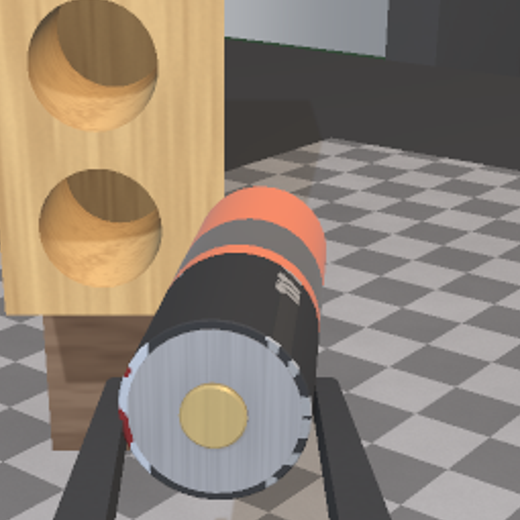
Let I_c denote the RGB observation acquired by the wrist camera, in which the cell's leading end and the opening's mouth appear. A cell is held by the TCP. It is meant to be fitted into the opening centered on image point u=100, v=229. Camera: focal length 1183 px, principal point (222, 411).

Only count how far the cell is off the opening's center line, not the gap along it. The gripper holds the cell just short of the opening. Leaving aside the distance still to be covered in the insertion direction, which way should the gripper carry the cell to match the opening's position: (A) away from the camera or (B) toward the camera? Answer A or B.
A

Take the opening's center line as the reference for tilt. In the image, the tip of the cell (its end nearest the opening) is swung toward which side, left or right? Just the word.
right

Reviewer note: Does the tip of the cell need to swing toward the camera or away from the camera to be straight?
The tip needs to swing 3° toward the camera.

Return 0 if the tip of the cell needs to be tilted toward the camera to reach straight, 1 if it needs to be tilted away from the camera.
0

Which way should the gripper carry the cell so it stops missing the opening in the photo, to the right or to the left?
It should carry it to the left.

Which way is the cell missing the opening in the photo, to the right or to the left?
It's missing it to the right.

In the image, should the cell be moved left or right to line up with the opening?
Left
